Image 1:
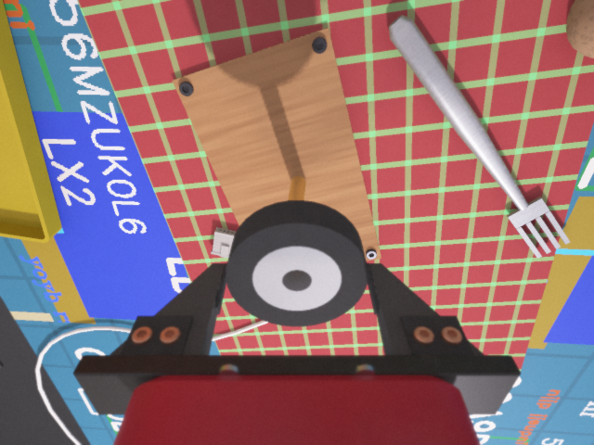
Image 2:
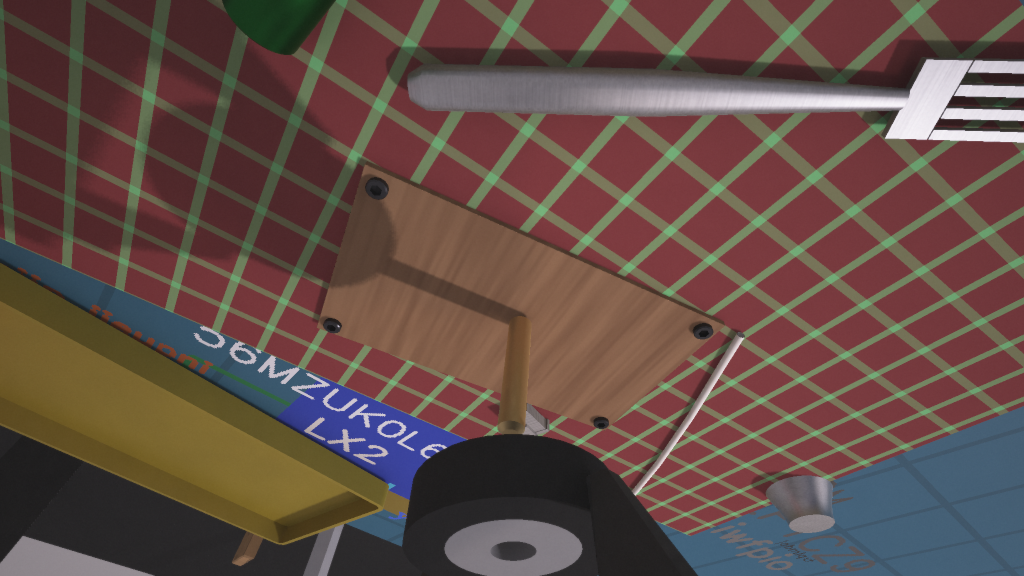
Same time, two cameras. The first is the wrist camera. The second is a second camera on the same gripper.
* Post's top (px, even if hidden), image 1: (291, 229)
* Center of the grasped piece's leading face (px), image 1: (296, 254)
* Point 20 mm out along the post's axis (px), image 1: (287, 257)
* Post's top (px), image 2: (510, 433)
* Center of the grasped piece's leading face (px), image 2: (513, 489)
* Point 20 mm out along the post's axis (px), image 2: (504, 501)
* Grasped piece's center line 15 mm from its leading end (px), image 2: (513, 551)
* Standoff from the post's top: 18.1 mm
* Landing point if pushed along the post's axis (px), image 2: (517, 429)
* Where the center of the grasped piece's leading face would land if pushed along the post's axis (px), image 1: (299, 228)

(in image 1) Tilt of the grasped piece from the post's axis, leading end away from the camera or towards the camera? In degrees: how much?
Towards, 2 degrees

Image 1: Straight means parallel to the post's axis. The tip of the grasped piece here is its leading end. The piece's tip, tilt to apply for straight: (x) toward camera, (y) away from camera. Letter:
y

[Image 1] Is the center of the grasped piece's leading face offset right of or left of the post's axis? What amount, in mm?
Right, 3.4 mm

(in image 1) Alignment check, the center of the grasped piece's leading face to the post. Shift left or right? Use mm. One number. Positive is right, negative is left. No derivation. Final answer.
-3.4

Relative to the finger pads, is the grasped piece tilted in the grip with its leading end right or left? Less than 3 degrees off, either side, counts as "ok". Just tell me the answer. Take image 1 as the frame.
ok

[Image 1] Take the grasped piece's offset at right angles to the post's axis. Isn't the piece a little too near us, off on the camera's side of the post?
Yes

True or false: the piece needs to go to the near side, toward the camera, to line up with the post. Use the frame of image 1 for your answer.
False
